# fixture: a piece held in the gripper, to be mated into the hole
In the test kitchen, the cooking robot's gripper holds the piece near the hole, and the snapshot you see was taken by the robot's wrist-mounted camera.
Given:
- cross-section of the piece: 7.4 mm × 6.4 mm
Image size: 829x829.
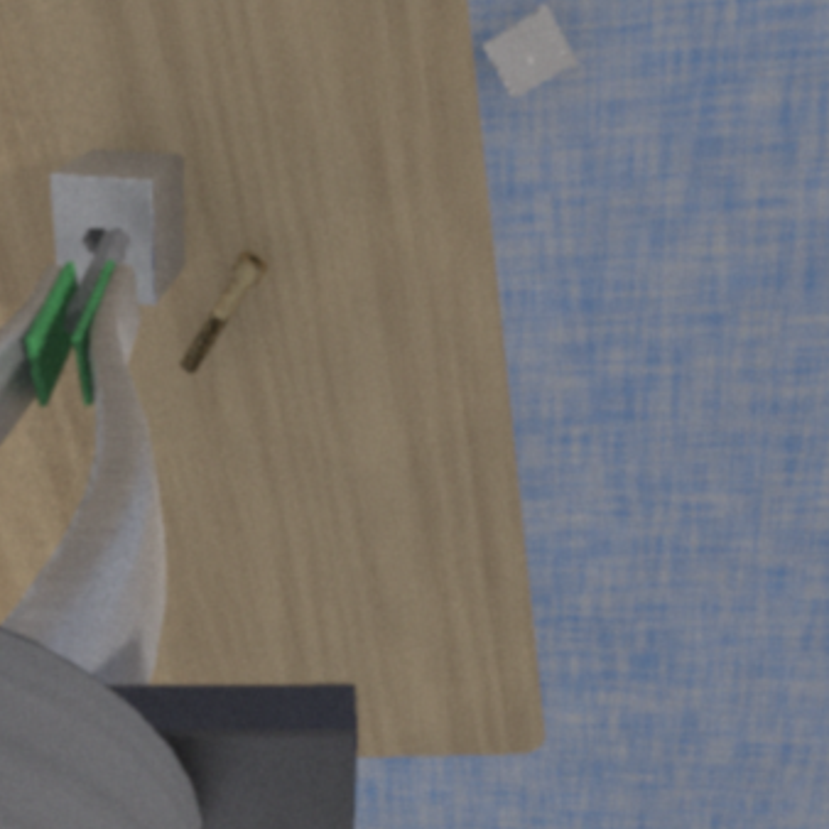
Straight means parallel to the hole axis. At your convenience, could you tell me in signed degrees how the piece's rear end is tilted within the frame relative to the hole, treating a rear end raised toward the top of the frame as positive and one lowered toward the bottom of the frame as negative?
-8.4°
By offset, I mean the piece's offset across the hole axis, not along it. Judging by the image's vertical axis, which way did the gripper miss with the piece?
Up
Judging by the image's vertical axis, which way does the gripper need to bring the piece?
Down
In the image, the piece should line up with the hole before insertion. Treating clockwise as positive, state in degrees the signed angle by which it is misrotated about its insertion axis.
-15.1°
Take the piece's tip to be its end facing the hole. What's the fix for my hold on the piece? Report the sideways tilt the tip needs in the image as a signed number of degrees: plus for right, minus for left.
6.7°
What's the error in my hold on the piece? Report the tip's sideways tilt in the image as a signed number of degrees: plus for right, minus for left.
-6.7°
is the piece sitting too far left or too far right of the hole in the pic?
too far right
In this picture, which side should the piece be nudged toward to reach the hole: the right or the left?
It should be nudged toward the left.
